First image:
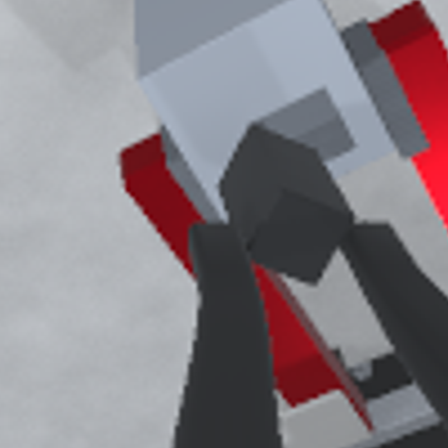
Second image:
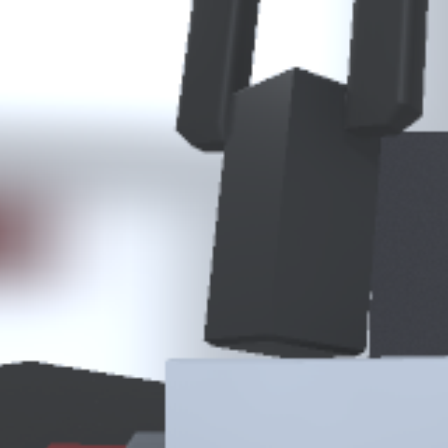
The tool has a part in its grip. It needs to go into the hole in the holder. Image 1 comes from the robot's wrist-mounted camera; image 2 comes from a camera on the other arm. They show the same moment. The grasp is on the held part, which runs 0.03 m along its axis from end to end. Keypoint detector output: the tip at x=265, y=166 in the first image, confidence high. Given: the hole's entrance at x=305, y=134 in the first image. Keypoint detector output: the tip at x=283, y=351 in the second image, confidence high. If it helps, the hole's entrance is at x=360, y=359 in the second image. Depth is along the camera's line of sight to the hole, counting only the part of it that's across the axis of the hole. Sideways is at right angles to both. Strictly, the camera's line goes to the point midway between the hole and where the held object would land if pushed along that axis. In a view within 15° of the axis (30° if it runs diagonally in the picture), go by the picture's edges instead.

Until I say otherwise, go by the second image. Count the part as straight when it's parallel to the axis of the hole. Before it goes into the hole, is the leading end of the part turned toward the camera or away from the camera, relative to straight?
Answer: toward
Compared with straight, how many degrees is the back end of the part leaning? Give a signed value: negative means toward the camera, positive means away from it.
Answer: +5°
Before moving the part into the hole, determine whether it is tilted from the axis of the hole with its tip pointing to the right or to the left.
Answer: Left
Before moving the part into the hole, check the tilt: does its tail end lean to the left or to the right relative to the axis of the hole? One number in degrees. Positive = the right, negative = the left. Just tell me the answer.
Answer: 5
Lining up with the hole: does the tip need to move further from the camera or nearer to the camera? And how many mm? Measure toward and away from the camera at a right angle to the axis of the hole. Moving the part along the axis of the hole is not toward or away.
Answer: Further, 1.8 mm
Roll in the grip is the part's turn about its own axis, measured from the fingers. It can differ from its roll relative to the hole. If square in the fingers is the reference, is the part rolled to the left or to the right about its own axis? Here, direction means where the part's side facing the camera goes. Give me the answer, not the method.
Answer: Left
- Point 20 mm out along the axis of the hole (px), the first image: x=324, y=191
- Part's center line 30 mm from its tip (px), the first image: x=298, y=238
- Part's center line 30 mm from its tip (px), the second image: x=306, y=96
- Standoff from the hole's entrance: 1.0 mm
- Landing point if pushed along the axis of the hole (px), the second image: x=283, y=360
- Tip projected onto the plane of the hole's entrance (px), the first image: x=265, y=163
